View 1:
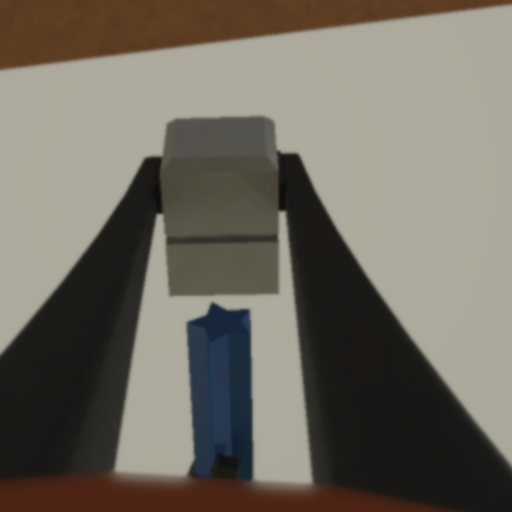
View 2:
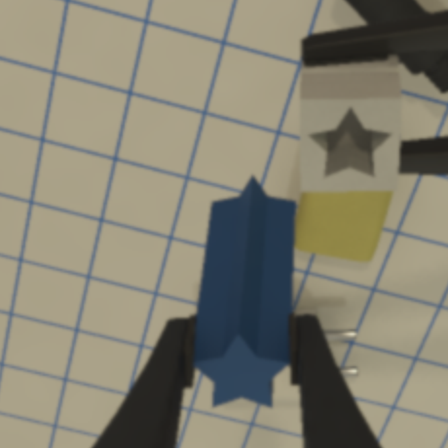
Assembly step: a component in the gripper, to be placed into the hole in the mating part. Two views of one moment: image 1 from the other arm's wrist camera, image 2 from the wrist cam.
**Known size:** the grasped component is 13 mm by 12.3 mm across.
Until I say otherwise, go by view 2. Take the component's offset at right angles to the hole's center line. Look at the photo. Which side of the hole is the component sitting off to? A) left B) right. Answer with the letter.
A
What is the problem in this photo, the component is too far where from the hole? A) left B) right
A
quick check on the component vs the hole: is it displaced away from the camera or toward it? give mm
toward the camera, 1 mm
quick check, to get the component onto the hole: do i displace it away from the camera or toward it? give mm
away from the camera, 1 mm
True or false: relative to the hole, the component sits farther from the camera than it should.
False
